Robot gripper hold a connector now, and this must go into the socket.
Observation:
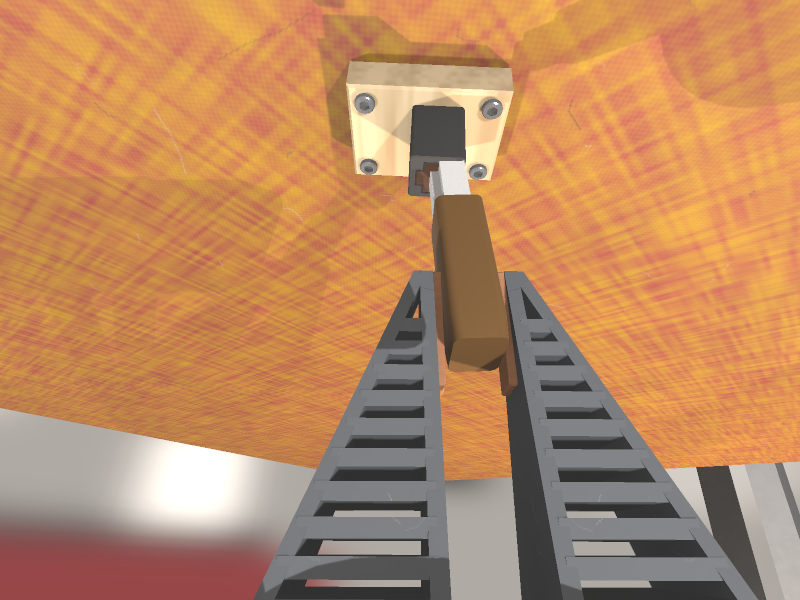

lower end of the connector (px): [449, 177]
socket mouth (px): [435, 178]
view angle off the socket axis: 46 degrees
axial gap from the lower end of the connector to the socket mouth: 9.2 mm
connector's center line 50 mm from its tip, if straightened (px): [449, 345]
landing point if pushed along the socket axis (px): [449, 153]
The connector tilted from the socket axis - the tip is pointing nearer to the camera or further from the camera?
further
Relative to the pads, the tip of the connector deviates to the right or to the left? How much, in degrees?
left, 2 degrees
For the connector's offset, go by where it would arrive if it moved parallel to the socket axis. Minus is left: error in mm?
4.0 mm
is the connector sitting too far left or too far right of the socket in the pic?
too far right
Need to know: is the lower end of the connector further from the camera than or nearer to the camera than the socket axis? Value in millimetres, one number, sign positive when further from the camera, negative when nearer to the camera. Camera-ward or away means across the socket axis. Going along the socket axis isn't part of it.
-9.9
